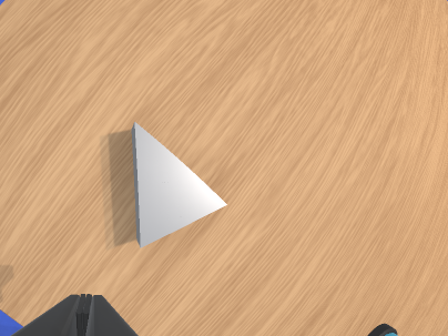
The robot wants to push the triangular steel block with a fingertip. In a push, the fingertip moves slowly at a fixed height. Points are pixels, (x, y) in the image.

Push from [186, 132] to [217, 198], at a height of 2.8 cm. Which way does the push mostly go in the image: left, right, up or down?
down

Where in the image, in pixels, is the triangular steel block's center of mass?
[165, 190]

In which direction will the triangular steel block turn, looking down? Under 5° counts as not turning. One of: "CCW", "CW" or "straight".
CW
